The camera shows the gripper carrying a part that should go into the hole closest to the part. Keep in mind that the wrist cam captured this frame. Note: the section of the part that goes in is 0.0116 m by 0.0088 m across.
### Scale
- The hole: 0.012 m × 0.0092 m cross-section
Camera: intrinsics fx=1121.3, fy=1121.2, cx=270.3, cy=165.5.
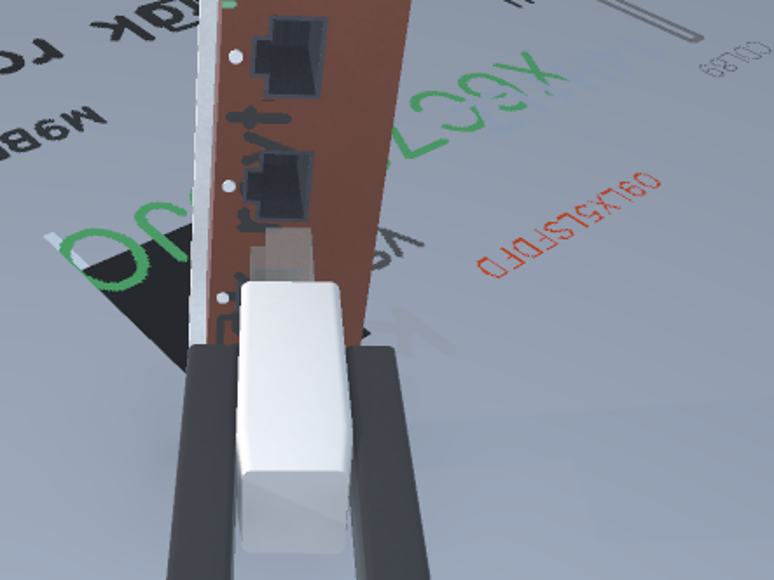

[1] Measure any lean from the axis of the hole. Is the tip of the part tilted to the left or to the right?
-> The tip is tilted to the right.

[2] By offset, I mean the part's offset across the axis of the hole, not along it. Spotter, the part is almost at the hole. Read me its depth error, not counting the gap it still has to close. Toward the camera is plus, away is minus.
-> -5.3 mm

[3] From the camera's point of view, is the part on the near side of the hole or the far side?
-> The far side.

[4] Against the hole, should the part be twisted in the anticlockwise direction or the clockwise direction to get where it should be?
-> clockwise

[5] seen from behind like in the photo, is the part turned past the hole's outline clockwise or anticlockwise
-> anticlockwise

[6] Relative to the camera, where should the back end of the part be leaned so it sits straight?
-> Away from the camera

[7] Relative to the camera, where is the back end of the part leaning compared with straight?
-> Toward the camera

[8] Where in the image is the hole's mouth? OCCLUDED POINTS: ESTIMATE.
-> [284, 186]

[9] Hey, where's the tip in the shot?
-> [287, 260]

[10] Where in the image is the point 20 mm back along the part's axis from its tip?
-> [289, 345]

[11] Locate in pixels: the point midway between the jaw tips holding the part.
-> [290, 374]

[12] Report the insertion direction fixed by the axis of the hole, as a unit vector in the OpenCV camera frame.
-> [-0.05, -0.56, 0.83]

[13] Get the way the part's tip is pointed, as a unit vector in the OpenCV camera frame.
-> [0.00, -0.49, 0.87]

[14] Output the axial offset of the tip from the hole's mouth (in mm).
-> 11.3 mm

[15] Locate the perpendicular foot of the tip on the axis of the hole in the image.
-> [288, 231]

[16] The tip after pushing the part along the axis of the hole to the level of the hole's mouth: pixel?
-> [283, 214]
